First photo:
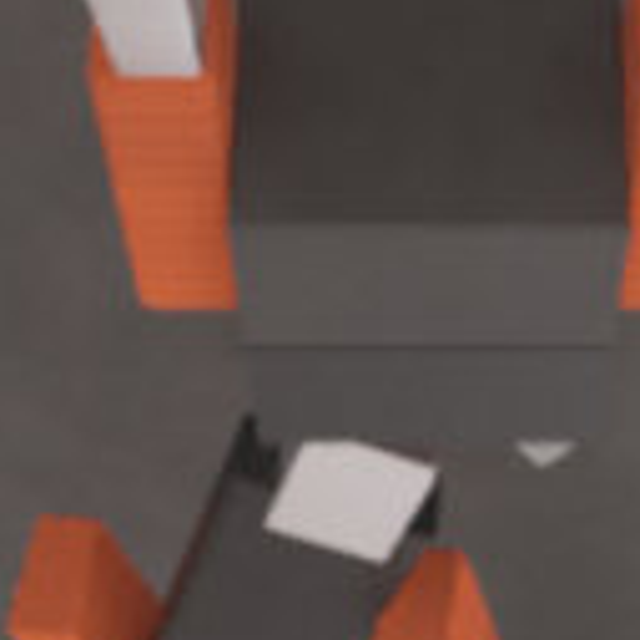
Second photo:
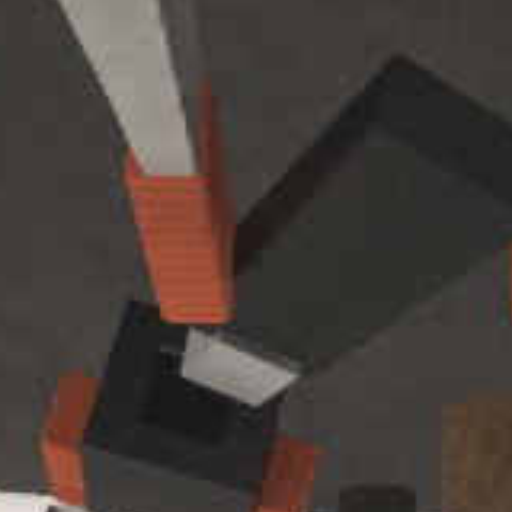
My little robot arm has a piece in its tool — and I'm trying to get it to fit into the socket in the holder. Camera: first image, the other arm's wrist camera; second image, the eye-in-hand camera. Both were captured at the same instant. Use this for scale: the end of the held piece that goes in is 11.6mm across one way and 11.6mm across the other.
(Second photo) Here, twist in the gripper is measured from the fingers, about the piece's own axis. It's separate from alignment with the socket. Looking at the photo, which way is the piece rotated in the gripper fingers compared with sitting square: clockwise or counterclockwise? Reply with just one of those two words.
clockwise
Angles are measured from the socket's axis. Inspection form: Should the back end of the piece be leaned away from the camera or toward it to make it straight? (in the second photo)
The back end should be leaned 8° away from the camera.
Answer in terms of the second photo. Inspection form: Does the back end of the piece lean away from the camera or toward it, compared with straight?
The back end leans 8° toward the camera.
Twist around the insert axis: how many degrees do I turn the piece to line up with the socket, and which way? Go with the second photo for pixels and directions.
6°, clockwise
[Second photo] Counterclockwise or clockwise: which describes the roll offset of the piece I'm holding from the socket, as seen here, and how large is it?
Counterclockwise, 6°.
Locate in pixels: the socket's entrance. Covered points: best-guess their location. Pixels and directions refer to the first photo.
(429, 305)
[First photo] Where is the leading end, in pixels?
(380, 401)
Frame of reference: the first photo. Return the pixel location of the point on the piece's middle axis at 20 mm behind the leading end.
(311, 531)
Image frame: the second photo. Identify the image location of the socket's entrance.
(191, 395)
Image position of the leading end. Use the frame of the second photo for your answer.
(225, 354)
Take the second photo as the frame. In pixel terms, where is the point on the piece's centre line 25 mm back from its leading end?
(307, 283)
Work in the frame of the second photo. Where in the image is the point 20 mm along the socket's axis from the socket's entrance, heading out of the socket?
(196, 317)
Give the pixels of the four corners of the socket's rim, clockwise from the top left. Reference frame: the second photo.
(161, 348), (240, 373), (220, 443), (139, 418)
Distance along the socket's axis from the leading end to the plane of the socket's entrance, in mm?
13.0 mm
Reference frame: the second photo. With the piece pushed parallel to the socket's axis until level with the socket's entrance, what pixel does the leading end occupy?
(219, 402)
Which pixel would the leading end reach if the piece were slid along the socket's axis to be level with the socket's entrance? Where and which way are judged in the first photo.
(376, 301)
